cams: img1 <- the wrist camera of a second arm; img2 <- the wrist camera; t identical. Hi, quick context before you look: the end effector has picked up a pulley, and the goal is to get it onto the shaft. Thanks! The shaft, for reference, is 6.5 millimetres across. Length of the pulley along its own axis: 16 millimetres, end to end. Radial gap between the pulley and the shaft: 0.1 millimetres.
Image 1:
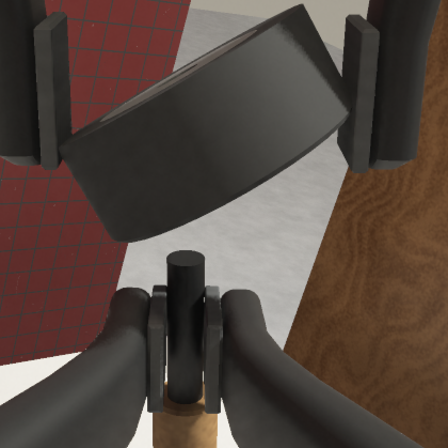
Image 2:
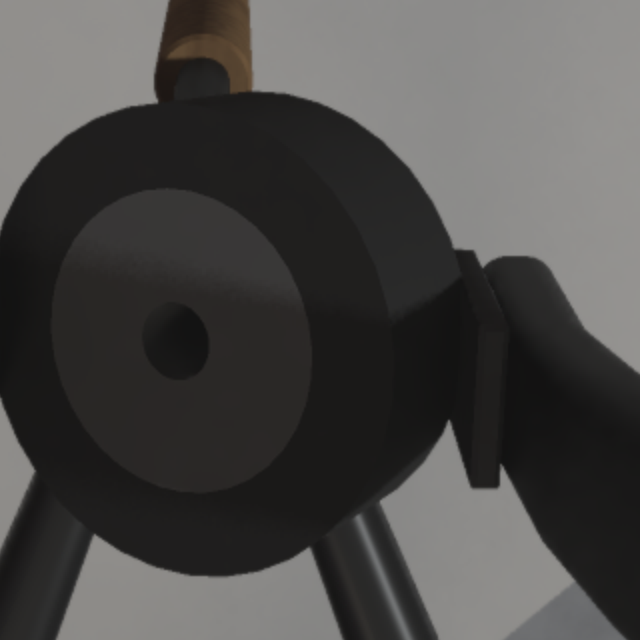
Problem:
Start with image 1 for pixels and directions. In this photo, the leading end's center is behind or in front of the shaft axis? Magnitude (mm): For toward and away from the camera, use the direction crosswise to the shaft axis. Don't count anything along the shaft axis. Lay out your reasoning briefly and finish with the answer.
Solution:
Image 1: leading end at [231, 171], shaft at [185, 258]
Image 2: leading end at [266, 307], shaft at [198, 146]
Let g be the gap along the axis, d the offset away from image 1's camera, and s the offset to the right in image 1
s ≈ 7.1 mm
In image 1 it looks 13.0 mm out along the axis: 0.9 g + 0.43 d - 0.01 s = 13.0
In image 2 it looks 14.7 mm out along the axis: 0.28 g - 0.96 d - 0.05 s = 14.7
Solving: g = 19.3 mm, d = -10.0 mm
Answer: in front, 10.0 mm
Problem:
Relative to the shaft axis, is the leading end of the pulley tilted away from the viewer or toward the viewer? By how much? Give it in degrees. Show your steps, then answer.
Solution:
If it were straight, the pulley would be seen about 71° from end-on
It's seen about 80° from end-on
Its back end leans 80 - 71 = 9° away from the viewer, so its leading end points toward the viewer
Answer: toward, 9°
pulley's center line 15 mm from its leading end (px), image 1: [181, 83]
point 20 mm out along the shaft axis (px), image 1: [186, 144]
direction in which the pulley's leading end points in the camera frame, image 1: [0.50, 0.85, 0.20]
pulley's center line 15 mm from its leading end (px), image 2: [183, 338]
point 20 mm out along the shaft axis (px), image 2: [193, 207]
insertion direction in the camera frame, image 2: [0.01, -0.27, 0.96]
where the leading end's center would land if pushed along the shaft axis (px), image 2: [263, 239]
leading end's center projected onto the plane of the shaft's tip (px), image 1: [228, 285]
